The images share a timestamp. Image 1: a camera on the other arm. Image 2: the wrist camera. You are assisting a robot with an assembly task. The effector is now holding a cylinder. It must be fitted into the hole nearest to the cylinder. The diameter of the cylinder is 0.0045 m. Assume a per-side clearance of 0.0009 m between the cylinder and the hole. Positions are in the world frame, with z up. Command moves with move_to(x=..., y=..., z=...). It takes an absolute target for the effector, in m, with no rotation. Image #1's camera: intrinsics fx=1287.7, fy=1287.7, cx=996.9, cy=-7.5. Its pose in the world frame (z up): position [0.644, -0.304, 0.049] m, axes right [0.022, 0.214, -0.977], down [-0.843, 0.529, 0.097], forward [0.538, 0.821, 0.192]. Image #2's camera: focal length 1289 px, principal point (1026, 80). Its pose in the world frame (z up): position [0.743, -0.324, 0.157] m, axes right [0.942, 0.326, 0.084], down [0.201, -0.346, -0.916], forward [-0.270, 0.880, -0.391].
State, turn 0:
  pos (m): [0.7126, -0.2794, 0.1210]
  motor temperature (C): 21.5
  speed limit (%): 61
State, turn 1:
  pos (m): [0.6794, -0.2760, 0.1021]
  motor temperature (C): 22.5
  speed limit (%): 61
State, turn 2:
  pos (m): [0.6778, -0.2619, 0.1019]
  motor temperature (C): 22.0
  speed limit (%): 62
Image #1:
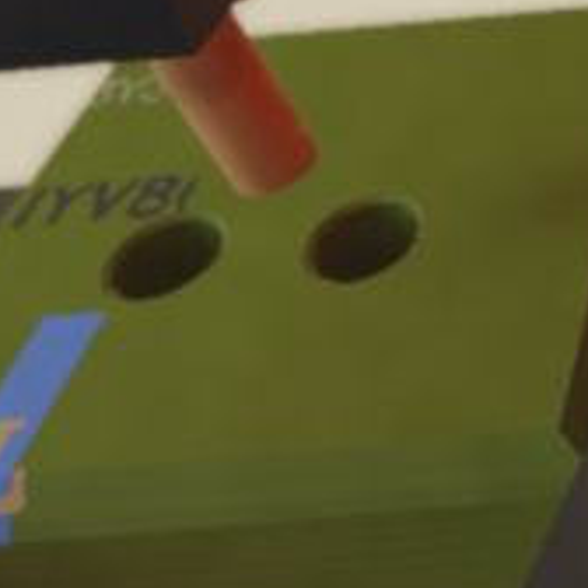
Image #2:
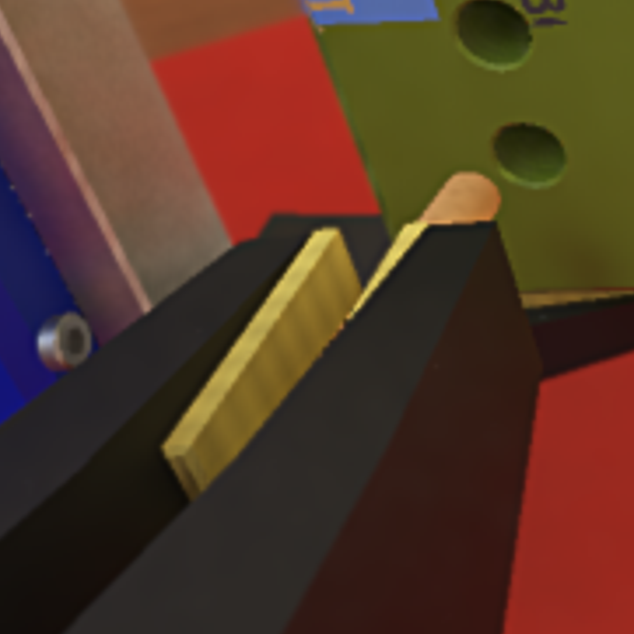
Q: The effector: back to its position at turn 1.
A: move_to(x=0.6794, y=-0.2760, z=0.1021)

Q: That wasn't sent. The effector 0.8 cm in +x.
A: move_to(x=0.6858, y=-0.2619, z=0.1019)

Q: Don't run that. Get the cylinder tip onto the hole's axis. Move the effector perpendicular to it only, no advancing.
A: move_to(x=0.6793, y=-0.2613, z=0.1008)
